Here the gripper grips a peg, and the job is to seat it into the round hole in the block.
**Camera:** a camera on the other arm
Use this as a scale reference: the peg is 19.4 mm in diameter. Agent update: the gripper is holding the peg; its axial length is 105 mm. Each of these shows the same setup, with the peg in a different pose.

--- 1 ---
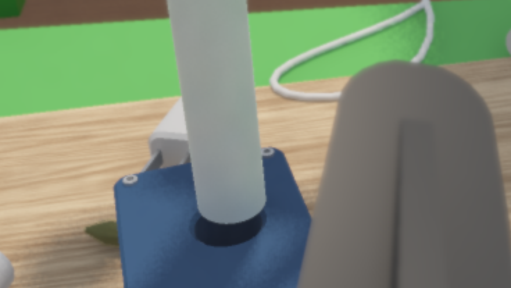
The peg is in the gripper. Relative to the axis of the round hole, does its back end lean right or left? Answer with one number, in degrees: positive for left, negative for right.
-0.6

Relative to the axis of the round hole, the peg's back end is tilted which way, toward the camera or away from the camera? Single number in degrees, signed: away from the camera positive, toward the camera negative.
-2.4

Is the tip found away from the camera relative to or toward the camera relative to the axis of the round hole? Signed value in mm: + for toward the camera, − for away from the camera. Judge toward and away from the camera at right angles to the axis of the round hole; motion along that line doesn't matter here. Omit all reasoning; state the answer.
-2.0

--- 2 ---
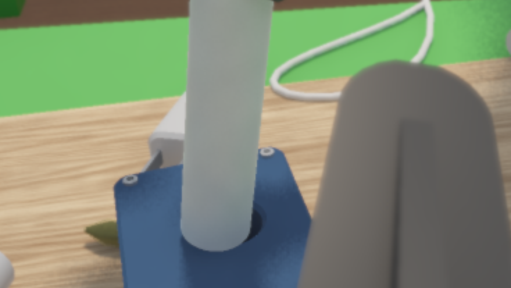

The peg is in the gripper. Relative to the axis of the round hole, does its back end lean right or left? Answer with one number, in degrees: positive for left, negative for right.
-9.1

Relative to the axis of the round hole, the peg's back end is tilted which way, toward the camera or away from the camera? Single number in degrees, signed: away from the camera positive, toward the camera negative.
-8.0

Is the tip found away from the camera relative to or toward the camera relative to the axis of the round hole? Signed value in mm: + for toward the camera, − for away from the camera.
3.8

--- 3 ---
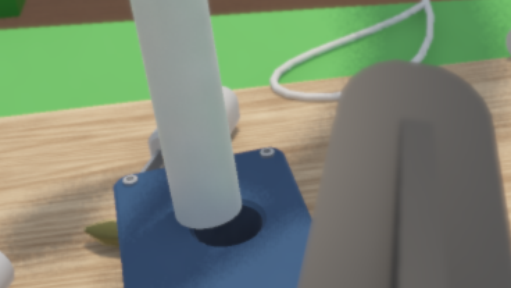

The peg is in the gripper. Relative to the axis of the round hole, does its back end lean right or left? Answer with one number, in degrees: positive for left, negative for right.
1.7

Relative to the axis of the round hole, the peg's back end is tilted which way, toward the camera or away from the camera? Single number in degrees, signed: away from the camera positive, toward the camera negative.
3.6

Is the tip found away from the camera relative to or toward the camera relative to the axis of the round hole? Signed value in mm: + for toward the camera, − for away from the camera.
-6.5

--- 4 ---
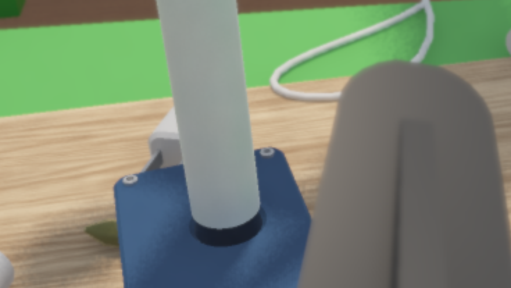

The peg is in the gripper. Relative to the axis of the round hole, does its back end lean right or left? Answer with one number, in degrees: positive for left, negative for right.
0.0

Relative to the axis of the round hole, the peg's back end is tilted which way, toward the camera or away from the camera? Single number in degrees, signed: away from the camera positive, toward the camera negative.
0.0

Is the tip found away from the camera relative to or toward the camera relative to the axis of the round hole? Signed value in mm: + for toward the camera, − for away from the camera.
0.0
